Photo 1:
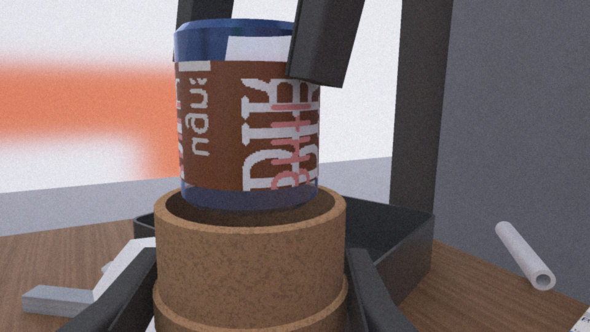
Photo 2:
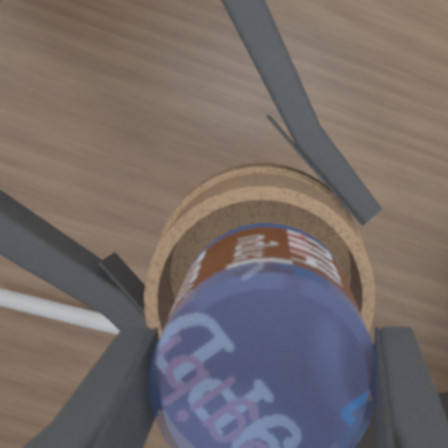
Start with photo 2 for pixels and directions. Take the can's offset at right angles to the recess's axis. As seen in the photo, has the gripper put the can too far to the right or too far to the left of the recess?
It has put it too far to the right.
